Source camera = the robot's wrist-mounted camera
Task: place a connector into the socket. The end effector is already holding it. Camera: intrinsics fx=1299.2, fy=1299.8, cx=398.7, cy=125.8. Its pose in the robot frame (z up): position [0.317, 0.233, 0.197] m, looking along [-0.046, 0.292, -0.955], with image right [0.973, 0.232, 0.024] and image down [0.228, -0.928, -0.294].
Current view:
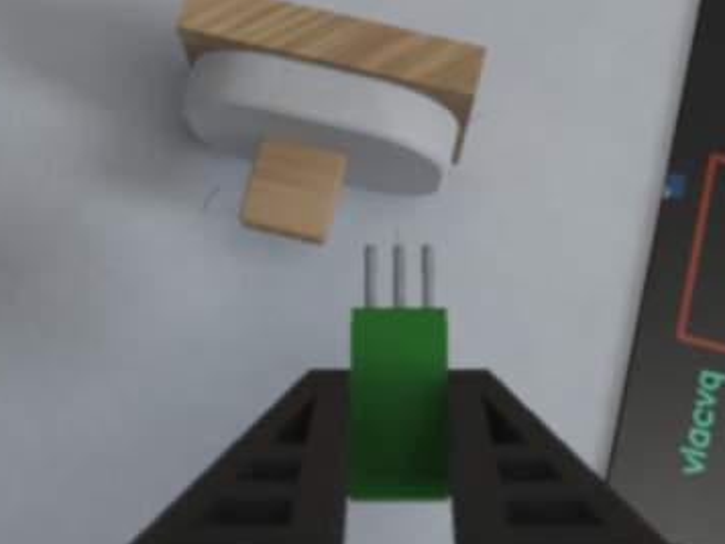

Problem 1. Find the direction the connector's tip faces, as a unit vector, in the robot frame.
[-0.23, 0.97, -0.06]
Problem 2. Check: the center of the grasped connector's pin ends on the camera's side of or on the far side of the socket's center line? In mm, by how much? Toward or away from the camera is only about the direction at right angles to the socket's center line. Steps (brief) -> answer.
Tip at [399, 246], socket at [281, 233]
Gap along the axis ≈ 2.7 mm
Pushed straight in, it lands at [404, 225]
Its miss has a component of 37.7 px towards the camera
Scale that way ≈ 1.56 px/mm
Offset = 37.7 / 1.56 = 24.2 mm
=> Camera's side, 24.2 mm
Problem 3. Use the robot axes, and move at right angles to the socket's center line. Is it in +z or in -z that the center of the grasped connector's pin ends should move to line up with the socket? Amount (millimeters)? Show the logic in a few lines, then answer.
Move right ≈ -15.4 mm, along [1.00, 0.00, -0.07]
Move away from the camera ≈ 24.1 mm, along [-0.07, 0.00, -1.00]
z: -15.4 × -0.07 + 24.1 × -1.0 = -23.0 mm
=> -z, 23.0 mm
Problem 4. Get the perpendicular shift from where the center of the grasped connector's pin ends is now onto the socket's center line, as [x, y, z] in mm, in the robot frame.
[-17.1, 0.0, -22.9]
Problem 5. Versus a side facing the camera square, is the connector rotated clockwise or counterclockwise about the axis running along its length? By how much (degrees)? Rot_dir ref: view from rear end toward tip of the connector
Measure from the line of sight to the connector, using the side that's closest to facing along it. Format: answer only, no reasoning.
0°
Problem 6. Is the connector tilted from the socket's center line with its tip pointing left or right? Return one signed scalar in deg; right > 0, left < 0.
-13
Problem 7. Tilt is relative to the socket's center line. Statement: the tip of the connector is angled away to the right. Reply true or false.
false
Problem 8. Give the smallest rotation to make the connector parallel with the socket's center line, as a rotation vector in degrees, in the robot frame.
[3, 0, -13]
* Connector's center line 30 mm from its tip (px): [399, 498]
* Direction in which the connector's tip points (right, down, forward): [0.00, -0.94, 0.35]
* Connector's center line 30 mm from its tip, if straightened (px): [339, 492]
